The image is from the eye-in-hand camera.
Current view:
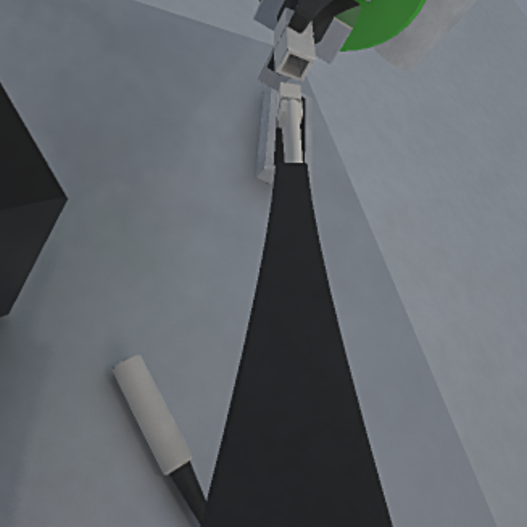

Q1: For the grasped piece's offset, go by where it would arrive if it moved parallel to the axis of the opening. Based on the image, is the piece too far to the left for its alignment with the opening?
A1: Yes
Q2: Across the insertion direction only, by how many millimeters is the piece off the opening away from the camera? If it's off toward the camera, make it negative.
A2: +6.8 mm
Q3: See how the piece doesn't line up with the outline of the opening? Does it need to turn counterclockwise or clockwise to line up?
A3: clockwise
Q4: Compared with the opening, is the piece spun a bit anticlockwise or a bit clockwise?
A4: anticlockwise
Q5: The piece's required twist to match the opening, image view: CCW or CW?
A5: CW
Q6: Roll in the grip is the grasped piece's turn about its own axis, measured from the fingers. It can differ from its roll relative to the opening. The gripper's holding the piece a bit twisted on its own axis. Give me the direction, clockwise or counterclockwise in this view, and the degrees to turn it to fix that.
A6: Counterclockwise, 12°
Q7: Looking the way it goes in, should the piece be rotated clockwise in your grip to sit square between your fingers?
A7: No
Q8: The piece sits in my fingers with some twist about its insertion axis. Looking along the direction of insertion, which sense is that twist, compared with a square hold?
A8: Clockwise
